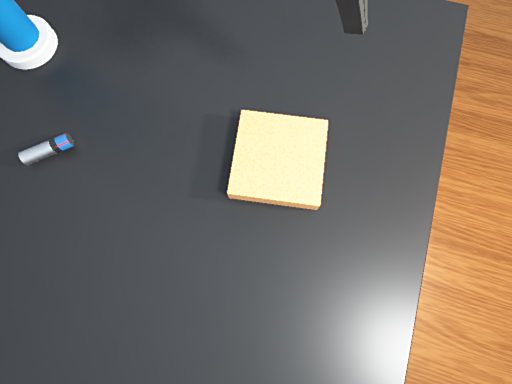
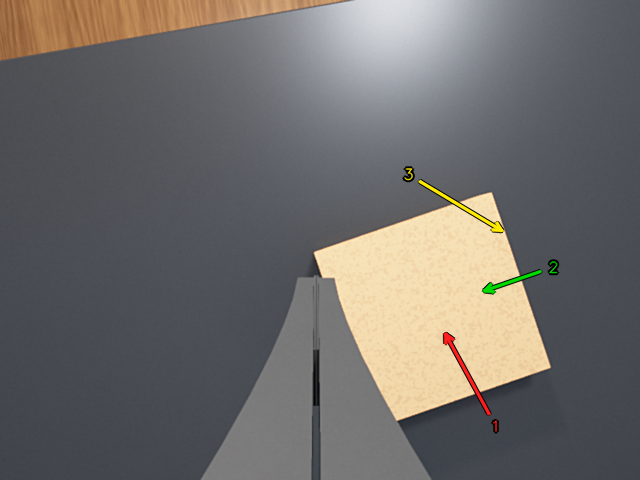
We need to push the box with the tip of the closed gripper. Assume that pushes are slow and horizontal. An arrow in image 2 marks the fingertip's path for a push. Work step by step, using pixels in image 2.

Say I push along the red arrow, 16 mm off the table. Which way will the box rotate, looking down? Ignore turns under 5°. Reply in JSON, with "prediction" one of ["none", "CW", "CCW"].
Center of mass: (428, 307)
Path: (489, 413) to (445, 334)
Looking along the push, its line passes 1 mm right of the center of mass.
That leaves almost no lever to turn it.
Answer: {"prediction": "none"}
